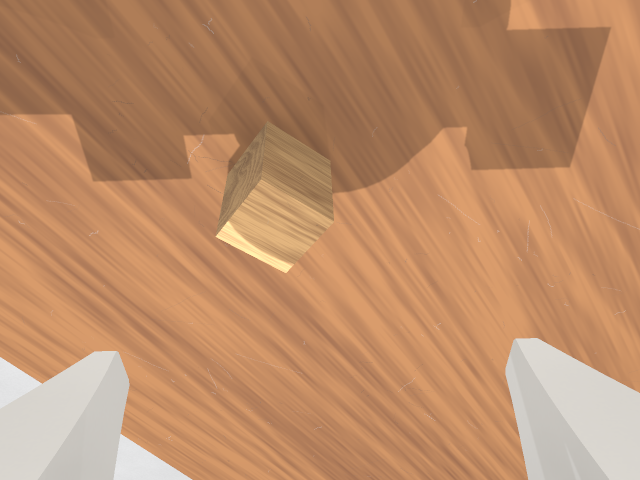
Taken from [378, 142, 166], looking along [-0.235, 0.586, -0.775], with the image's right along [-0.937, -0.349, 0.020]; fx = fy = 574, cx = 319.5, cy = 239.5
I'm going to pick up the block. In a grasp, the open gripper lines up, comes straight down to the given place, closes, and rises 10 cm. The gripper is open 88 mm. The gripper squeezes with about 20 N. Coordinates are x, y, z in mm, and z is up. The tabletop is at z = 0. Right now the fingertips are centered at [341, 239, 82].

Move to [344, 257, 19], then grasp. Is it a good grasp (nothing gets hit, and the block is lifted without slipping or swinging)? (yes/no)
no
